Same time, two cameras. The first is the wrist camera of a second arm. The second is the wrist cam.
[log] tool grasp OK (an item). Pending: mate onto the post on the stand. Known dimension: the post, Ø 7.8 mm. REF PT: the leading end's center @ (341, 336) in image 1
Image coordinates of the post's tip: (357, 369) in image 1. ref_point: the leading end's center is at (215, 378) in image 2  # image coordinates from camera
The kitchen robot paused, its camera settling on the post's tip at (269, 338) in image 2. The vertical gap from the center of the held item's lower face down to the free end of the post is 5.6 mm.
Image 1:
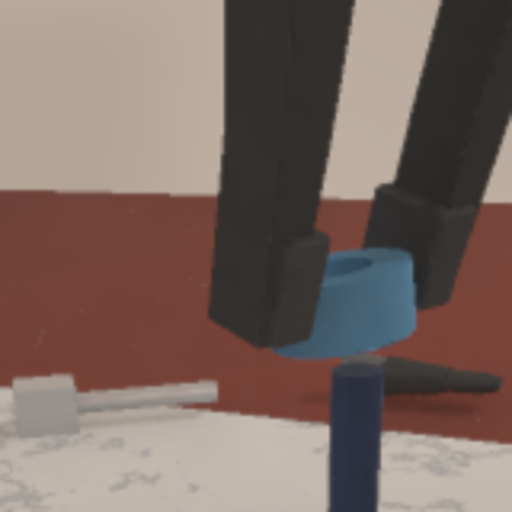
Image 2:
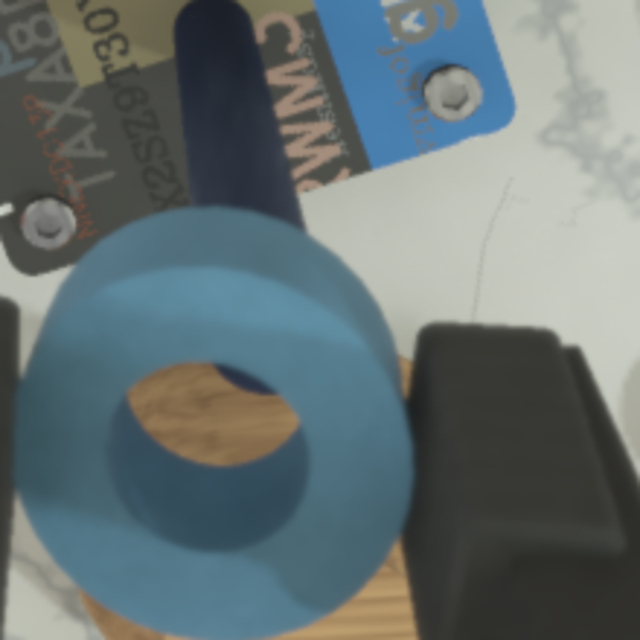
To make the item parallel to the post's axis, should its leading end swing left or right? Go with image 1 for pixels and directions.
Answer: Left
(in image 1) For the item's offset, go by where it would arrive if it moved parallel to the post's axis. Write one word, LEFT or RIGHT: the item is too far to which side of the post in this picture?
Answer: LEFT
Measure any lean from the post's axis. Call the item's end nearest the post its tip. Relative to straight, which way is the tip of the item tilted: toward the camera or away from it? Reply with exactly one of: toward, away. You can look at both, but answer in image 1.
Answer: away
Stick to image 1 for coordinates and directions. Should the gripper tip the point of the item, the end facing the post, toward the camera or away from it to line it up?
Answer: Toward the camera
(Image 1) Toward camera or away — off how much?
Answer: 3 mm toward the camera.
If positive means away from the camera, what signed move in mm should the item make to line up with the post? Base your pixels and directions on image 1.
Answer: +3 mm
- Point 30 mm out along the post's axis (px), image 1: (366, 153)
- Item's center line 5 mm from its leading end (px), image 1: (338, 301)
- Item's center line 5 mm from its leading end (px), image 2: (211, 417)
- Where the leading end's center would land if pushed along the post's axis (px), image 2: (210, 332)
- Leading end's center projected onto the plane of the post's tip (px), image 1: (340, 374)
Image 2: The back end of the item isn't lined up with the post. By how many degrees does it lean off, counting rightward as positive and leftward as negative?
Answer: -5°
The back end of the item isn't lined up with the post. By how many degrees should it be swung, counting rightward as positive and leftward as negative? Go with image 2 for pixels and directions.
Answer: +5°
